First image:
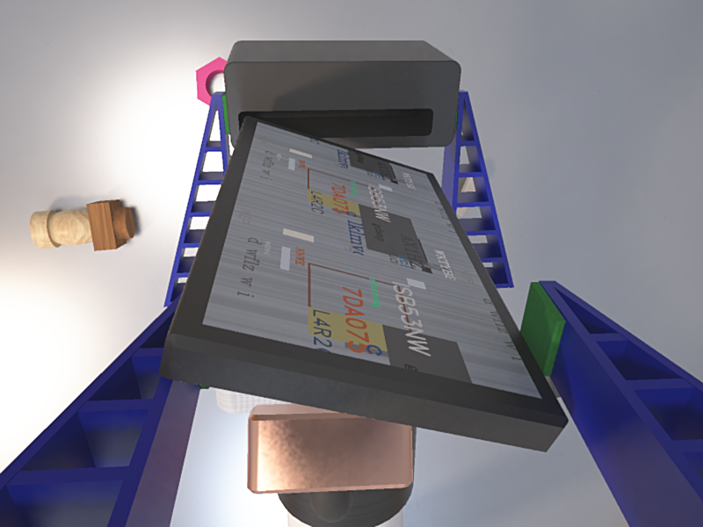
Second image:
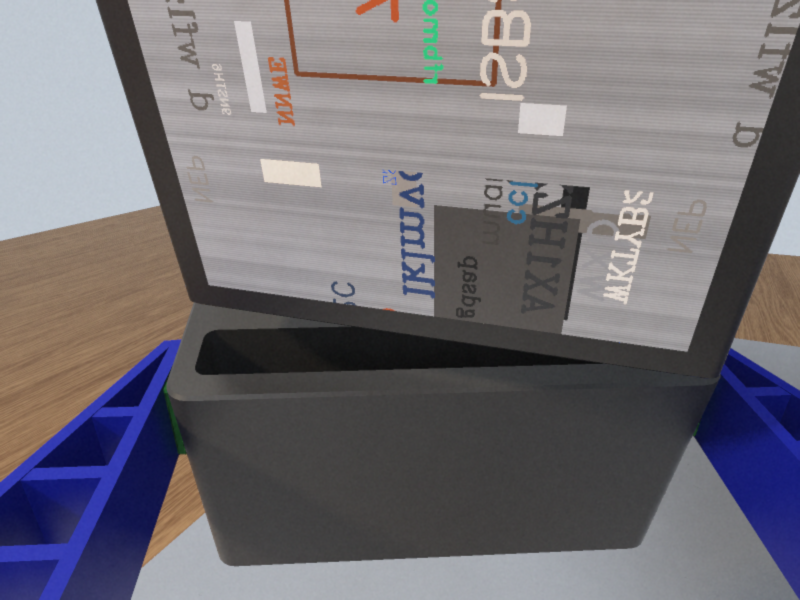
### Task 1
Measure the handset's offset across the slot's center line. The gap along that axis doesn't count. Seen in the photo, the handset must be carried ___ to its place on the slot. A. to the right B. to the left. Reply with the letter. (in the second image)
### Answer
B
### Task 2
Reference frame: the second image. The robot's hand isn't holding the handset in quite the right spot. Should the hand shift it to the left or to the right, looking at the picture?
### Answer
It should shift it to the left.
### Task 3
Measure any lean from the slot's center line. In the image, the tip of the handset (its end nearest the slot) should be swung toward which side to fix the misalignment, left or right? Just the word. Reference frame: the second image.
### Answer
left
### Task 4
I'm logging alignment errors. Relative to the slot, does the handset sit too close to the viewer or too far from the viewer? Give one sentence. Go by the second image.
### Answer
It sits too close to the viewer.
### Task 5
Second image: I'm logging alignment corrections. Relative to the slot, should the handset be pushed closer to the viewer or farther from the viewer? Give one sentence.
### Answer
It should be pushed farther from the viewer.
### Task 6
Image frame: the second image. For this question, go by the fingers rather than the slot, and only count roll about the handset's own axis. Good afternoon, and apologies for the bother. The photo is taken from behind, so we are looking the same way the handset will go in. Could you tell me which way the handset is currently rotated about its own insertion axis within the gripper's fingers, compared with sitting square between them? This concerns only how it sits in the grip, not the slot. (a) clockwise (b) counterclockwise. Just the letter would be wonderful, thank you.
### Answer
a
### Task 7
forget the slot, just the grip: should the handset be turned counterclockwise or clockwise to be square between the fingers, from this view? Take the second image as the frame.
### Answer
counterclockwise
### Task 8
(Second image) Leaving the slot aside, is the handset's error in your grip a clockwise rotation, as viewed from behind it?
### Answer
Yes
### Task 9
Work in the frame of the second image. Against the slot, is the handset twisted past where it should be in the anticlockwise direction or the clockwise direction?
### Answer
clockwise
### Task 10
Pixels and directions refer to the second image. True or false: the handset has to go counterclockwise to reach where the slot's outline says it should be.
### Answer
True.
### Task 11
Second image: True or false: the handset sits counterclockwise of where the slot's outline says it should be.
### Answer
False.
